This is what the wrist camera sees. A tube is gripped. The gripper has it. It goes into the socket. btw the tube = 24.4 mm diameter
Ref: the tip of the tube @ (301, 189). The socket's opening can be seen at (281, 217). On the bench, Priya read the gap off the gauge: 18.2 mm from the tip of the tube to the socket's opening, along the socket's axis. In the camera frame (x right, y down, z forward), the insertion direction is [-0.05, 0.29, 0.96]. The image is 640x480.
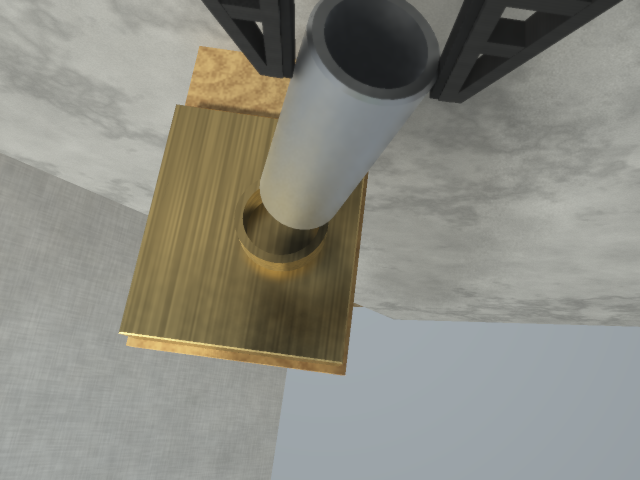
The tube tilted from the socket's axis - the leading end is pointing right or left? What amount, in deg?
11 degrees left
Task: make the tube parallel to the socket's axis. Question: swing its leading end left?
No
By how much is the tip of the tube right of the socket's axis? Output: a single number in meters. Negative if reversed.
0.0064
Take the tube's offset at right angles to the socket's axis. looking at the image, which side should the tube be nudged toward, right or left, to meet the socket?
left
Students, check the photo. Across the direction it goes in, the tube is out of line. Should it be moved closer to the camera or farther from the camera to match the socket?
Closer
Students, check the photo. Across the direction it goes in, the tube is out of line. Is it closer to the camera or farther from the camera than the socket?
Farther
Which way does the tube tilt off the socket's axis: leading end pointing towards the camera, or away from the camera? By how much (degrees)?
0 degrees
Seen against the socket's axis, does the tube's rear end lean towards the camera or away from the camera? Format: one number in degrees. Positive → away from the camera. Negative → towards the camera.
0
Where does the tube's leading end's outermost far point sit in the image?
(299, 152)
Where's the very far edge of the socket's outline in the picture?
(280, 181)
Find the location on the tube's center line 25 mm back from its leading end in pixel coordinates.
(321, 150)
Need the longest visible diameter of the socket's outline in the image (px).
78
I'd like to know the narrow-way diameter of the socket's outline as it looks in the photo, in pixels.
73
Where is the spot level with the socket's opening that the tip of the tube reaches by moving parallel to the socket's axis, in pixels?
(301, 211)
